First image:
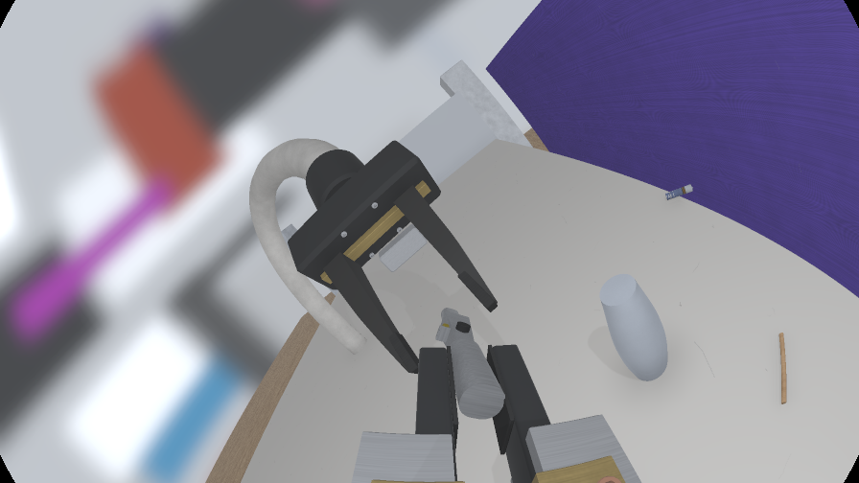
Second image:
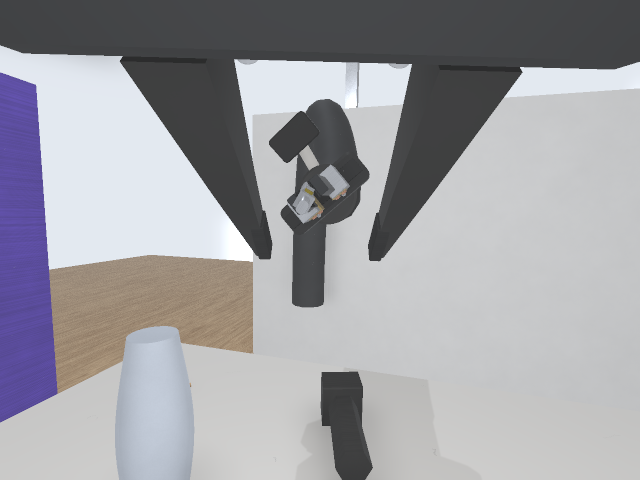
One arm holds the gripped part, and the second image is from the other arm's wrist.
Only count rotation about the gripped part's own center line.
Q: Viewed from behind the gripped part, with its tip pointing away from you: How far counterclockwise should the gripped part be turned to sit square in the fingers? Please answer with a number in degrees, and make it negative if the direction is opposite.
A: 18
